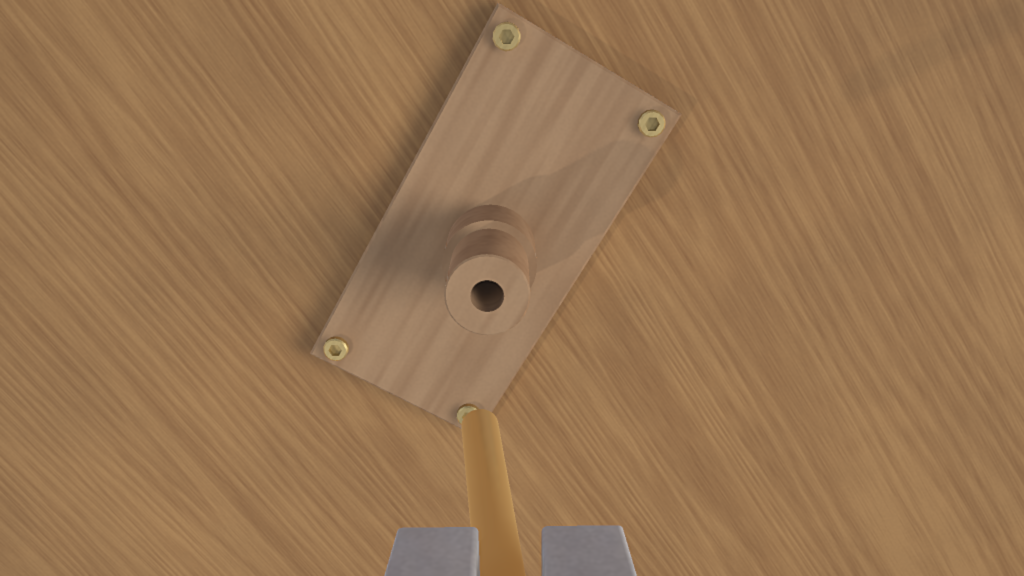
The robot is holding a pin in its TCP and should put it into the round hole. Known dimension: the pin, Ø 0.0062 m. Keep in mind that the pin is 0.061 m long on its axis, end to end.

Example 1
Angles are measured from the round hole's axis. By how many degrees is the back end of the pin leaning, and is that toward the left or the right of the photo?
6°, toward the right.

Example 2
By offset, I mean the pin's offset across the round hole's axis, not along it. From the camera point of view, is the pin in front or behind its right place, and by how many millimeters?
Behind, 7 mm

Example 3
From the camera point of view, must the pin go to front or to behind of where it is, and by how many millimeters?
To front, 7 mm

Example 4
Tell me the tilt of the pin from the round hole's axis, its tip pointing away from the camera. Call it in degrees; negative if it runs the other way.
1

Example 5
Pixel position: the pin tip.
(479, 425)

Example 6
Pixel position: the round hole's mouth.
(487, 296)

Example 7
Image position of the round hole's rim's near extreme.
(488, 280)

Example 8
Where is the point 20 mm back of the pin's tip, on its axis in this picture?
(489, 494)

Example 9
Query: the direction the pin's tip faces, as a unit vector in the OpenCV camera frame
[-0.10, -0.34, 0.94]

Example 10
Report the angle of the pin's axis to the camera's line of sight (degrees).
30

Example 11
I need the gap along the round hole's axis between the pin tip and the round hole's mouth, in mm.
44

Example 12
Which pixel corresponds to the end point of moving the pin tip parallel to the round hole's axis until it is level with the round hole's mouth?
(486, 324)

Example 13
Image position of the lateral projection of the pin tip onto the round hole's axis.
(480, 390)
